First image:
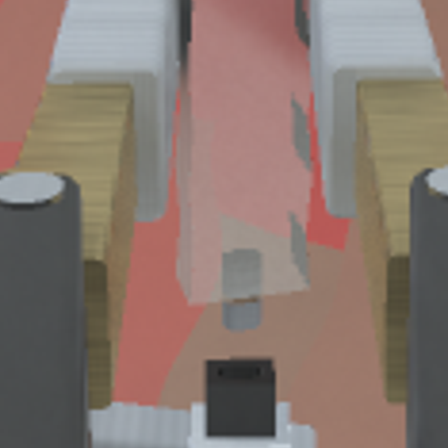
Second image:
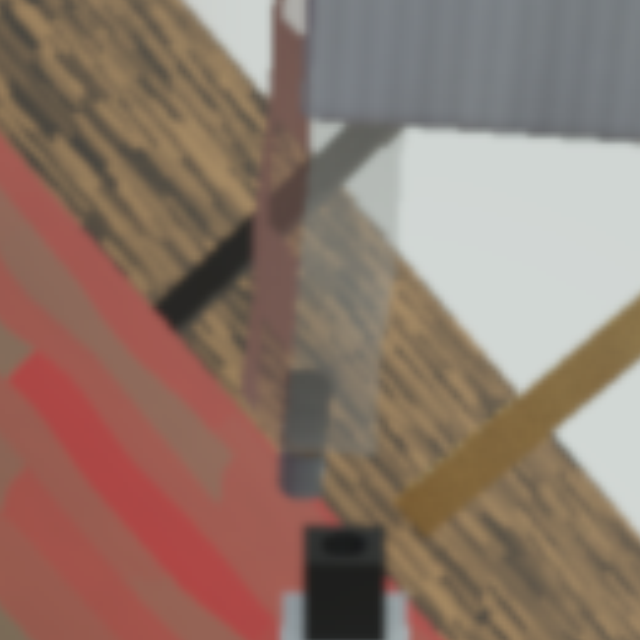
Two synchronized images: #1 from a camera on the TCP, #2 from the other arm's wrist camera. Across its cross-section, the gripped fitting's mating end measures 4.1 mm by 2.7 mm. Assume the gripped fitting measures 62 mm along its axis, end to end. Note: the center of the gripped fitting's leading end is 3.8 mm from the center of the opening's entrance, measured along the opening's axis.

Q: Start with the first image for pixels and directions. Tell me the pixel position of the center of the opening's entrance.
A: (239, 371)

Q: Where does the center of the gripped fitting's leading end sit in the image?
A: (242, 323)

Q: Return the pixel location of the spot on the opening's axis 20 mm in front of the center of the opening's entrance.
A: (237, 185)

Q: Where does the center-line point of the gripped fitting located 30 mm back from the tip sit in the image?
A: (243, 52)

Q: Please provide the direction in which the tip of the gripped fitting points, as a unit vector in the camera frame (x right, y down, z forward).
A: [-0.01, 0.94, 0.35]

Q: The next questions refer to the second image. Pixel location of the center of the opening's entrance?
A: (344, 544)

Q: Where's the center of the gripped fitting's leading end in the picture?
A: (298, 490)

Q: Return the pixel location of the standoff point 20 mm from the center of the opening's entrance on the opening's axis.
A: (344, 254)

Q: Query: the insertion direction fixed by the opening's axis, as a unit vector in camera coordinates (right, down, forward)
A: [0.00, 0.89, 0.46]

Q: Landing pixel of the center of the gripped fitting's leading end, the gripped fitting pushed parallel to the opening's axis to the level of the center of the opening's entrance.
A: (299, 542)

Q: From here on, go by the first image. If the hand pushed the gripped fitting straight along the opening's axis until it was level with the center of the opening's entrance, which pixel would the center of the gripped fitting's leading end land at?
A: (242, 357)

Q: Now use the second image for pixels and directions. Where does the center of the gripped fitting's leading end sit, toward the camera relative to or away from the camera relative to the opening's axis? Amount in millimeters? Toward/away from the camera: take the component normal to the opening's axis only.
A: Away, 0.3 mm

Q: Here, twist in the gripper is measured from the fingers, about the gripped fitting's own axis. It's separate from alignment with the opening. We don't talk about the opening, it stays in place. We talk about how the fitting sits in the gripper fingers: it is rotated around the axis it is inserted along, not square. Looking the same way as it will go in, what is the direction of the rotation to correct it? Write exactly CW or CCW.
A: CW

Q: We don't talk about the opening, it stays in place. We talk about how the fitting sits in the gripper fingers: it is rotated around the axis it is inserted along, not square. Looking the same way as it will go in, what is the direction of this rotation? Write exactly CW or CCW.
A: CCW

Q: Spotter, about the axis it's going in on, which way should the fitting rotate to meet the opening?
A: Clockwise

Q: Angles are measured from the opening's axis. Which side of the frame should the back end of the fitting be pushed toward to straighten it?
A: Left

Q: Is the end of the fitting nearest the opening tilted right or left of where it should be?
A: left

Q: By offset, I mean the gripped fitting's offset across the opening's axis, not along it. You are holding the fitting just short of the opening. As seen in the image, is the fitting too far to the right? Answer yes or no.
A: No
